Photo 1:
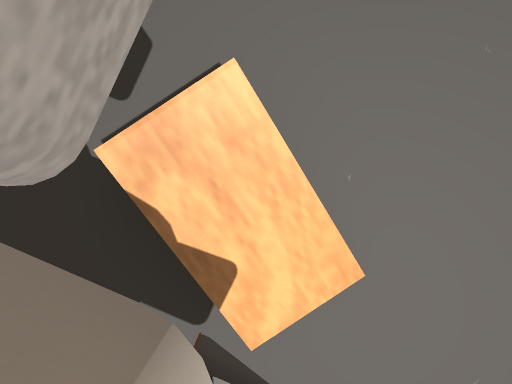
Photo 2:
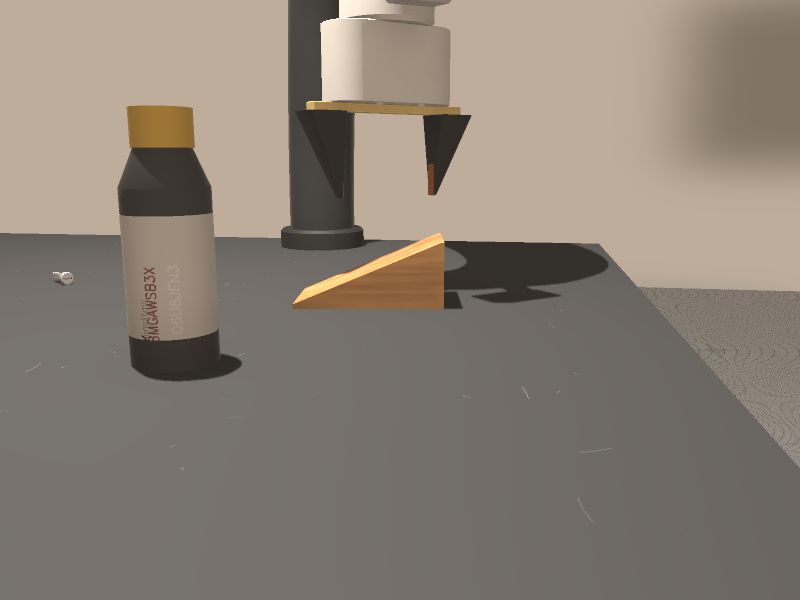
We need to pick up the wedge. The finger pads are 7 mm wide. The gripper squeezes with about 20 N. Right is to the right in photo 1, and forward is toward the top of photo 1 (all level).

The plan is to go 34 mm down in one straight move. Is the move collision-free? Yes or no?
Yes
